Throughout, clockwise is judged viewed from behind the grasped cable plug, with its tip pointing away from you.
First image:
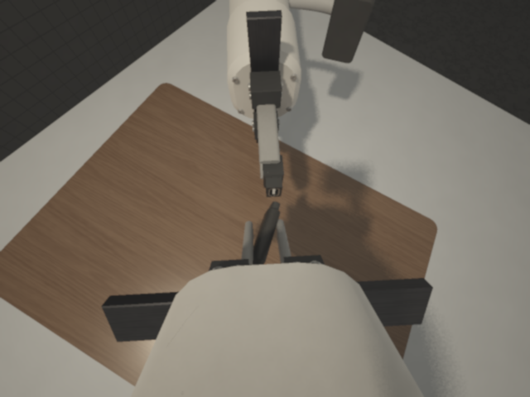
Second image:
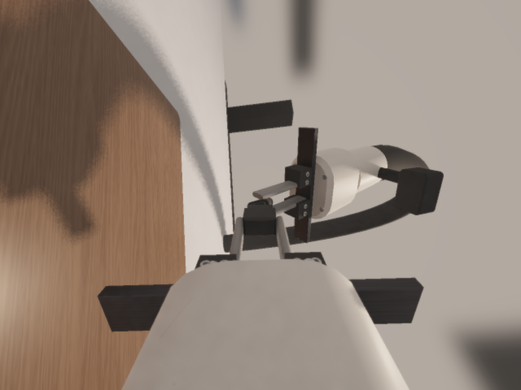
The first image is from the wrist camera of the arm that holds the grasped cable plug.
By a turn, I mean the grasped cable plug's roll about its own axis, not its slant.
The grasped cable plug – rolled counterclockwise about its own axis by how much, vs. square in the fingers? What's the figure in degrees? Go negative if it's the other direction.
-14
